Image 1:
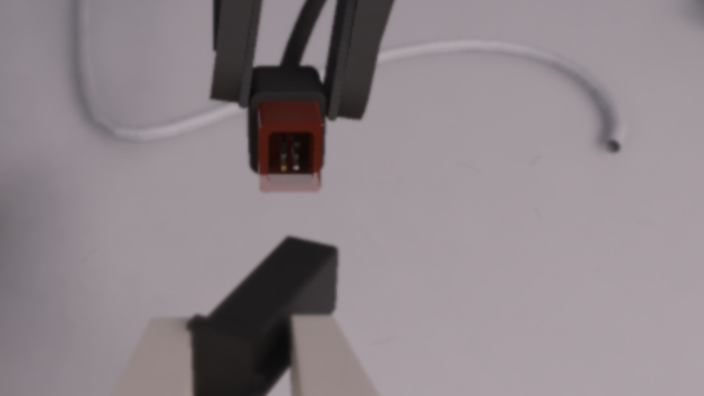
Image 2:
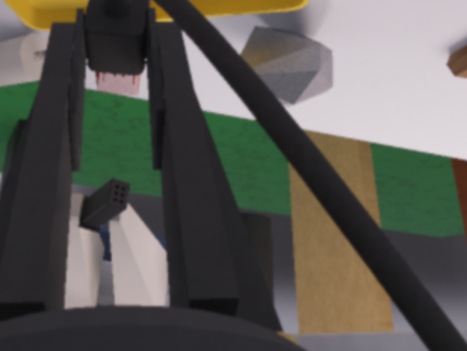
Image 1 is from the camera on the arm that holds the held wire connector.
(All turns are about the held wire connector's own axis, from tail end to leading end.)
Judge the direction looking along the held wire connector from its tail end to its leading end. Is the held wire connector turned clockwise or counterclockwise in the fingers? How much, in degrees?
0 degrees
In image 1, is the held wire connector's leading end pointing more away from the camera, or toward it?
away
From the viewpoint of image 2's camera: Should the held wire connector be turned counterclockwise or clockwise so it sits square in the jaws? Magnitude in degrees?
0 degrees
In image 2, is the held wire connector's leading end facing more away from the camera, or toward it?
toward
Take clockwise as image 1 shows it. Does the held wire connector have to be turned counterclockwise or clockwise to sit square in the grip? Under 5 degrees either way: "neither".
neither
